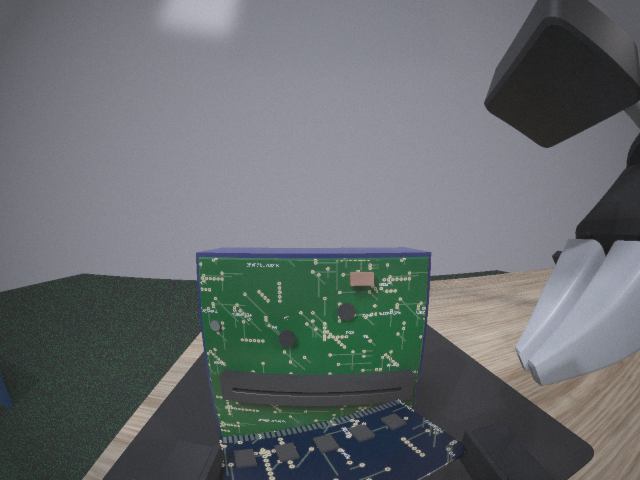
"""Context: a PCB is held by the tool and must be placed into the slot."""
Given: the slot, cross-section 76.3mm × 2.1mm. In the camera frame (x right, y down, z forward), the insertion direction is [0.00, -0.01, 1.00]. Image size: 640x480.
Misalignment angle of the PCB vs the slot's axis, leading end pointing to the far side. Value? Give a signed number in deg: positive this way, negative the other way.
3.7
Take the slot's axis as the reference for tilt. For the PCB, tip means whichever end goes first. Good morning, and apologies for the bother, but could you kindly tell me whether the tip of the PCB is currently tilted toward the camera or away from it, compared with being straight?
Away
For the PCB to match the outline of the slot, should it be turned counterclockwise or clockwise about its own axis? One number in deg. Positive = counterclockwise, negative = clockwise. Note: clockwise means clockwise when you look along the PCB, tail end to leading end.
-1.0
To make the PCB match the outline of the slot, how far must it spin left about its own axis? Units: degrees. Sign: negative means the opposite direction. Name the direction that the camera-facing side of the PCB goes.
-1.0
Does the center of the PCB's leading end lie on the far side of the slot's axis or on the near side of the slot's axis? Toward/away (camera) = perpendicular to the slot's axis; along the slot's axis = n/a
far side
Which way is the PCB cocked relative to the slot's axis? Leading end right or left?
left
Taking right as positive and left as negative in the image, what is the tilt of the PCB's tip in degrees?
-20.0°
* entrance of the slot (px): (317, 394)
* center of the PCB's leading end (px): (317, 423)
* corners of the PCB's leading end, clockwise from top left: (223, 436), (394, 399), (394, 402), (224, 439)
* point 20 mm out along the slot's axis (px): (317, 422)
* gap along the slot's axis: 16 mm
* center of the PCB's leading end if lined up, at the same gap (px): (317, 417)
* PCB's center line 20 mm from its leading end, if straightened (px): (317, 459)
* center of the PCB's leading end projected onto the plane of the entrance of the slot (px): (317, 401)
